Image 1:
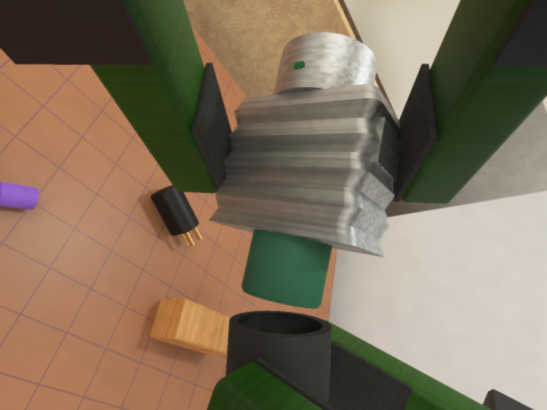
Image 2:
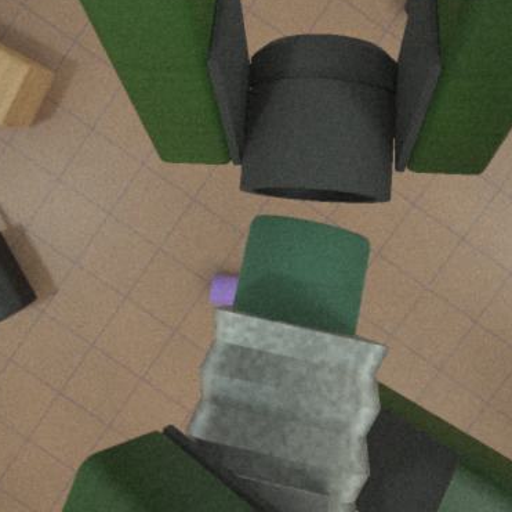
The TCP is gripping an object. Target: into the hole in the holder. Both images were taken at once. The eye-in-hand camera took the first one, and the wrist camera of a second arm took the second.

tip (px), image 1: [280, 298]
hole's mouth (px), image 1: [280, 322]
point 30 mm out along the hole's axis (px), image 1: [286, 201]
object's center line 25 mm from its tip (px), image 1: [300, 201]
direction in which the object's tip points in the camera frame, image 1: [-0.21, 0.97, -0.13]
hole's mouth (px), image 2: [314, 195]
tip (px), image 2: [311, 229]
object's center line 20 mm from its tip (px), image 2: [287, 350]
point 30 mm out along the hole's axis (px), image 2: [300, 379]
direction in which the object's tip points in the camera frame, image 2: [0.21, -0.96, 0.20]
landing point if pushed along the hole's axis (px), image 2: [313, 195]
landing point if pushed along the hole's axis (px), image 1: [279, 321]

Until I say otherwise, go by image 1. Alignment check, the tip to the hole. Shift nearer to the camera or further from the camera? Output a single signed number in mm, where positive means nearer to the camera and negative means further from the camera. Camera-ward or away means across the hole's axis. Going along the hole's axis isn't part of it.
+0.2

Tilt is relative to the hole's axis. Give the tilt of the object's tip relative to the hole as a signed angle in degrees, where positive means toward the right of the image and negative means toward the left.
-9°

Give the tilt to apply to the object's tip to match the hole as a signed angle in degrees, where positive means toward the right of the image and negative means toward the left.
+9°

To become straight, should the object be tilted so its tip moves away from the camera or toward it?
It should be tilted so its tip moves away from the camera.

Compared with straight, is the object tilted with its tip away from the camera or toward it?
It's tilted with its tip toward the camera.
